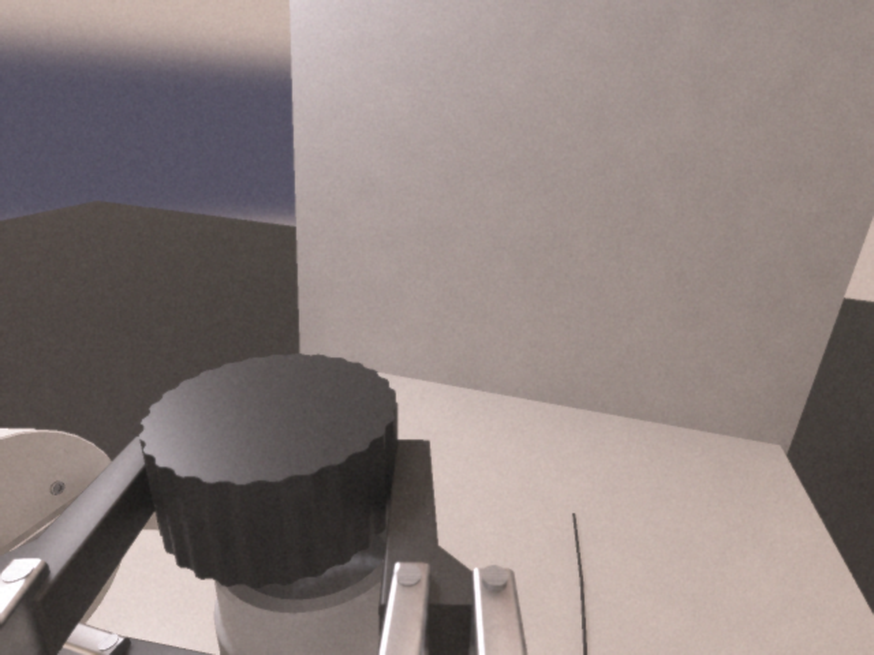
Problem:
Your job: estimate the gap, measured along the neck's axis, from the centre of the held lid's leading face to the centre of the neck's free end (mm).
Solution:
10.7
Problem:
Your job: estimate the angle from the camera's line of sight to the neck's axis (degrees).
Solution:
48
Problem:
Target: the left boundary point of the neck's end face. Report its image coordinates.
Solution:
(215, 553)
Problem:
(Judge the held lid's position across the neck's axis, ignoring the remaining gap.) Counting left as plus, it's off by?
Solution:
6.2 mm
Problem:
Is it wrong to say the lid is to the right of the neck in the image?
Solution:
Yes
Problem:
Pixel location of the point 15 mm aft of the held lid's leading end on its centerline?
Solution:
(279, 446)
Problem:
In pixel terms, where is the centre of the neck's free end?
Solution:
(314, 533)
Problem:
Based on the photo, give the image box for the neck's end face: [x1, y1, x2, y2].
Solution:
[215, 474, 407, 612]
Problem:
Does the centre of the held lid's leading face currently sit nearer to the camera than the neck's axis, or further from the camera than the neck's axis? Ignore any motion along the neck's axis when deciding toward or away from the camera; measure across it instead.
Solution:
further
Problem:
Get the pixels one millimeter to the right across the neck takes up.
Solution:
4.0
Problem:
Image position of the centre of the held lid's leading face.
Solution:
(284, 495)
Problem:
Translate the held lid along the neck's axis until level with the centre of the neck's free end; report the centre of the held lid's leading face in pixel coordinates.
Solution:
(288, 528)
